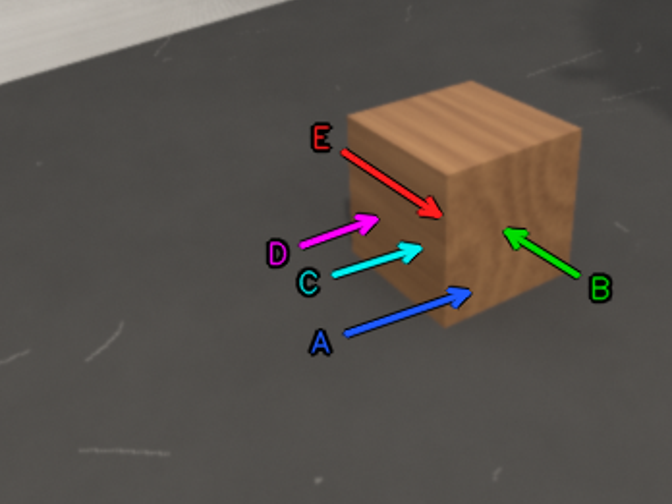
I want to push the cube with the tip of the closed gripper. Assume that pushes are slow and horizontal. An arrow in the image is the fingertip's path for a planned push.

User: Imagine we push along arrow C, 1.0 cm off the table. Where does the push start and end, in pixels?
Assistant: From (334, 274) to (418, 248)

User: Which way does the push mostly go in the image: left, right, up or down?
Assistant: right

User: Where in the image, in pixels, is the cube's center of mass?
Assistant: (458, 194)

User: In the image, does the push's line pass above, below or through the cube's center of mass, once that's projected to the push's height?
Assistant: Through it

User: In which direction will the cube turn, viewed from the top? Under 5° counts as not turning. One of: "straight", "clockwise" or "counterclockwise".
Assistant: straight
